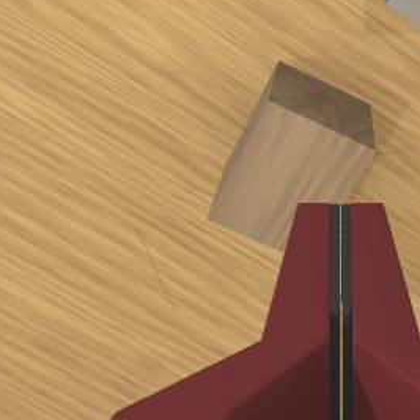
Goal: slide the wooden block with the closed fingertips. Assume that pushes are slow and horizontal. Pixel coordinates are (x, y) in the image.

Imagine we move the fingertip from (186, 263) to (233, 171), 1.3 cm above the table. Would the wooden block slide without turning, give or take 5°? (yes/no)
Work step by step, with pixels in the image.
In the image, it goes mostly up.
The center of mass is at (293, 158). Projected to the push's height, it's at (294, 154).
The push's line passes left of the center of mass.
Pushing up, left of the center of mass, turns it clockwise.
Answer: no
